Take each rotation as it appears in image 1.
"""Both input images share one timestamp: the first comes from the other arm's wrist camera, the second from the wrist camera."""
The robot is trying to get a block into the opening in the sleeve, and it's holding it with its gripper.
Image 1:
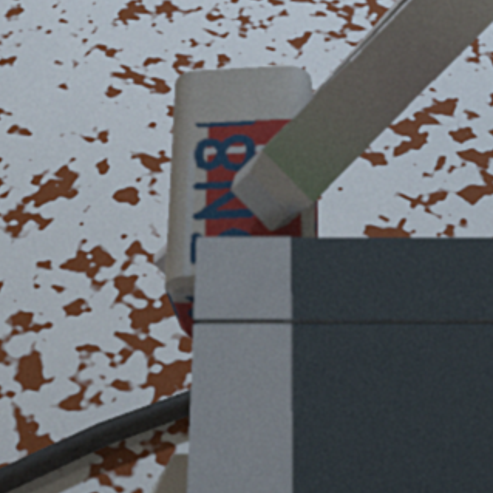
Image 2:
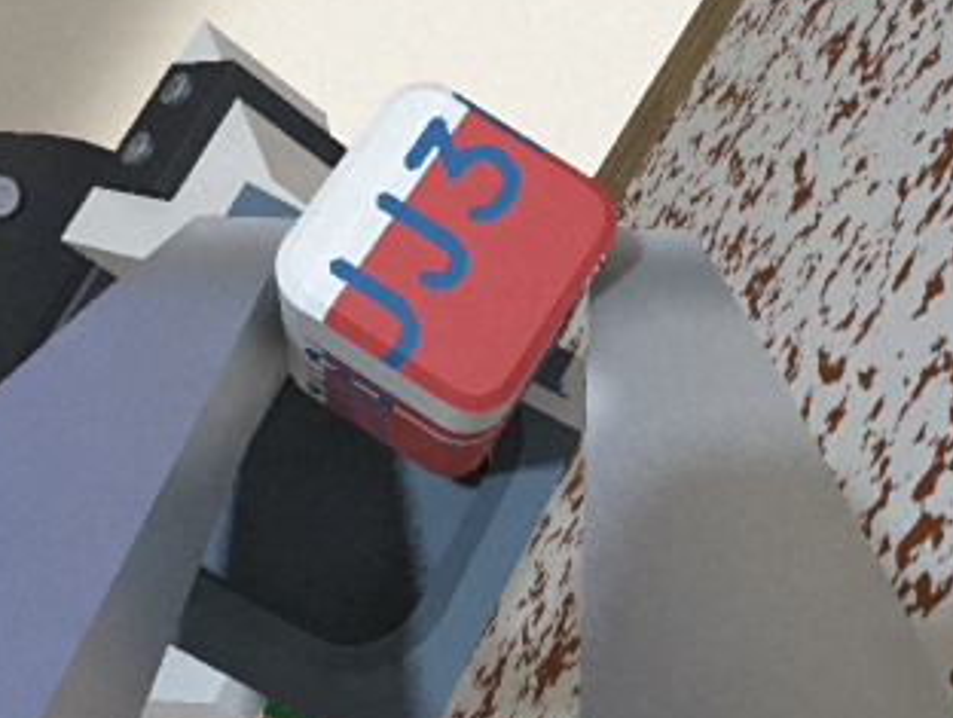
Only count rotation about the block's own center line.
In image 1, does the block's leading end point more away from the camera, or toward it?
toward

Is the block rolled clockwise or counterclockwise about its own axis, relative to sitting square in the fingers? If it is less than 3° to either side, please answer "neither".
counterclockwise

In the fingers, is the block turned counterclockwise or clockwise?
counterclockwise
